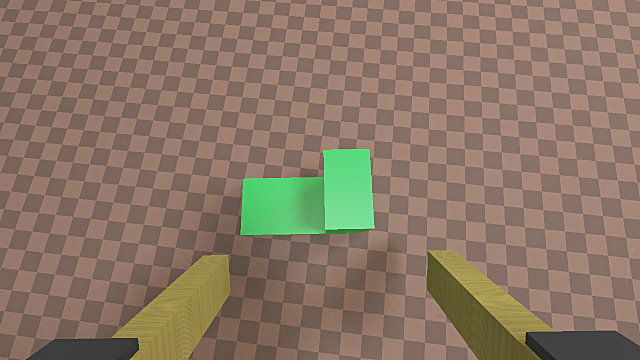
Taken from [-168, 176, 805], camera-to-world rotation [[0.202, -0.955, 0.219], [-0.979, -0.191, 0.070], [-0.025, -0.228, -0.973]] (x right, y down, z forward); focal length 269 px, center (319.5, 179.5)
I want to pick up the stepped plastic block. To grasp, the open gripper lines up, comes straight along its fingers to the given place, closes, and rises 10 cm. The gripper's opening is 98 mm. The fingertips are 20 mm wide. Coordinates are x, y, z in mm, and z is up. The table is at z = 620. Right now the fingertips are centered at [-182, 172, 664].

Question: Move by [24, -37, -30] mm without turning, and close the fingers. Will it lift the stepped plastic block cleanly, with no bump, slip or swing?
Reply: No

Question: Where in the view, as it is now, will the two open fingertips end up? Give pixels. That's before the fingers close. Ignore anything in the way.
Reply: [314, 240] and [474, 237]

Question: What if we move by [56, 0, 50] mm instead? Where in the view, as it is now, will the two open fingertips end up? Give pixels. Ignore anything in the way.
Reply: [224, 130] and [494, 122]

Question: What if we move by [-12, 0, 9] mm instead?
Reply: [214, 302] and [430, 298]

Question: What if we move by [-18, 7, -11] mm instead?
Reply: [215, 304] and [402, 301]

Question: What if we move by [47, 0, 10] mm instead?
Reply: [247, 179] and [445, 174]

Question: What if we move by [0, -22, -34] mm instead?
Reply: [283, 275] and [443, 272]

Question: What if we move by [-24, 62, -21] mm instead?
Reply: [126, 289] and [297, 286]

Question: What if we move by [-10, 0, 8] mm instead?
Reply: [217, 296] and [430, 293]
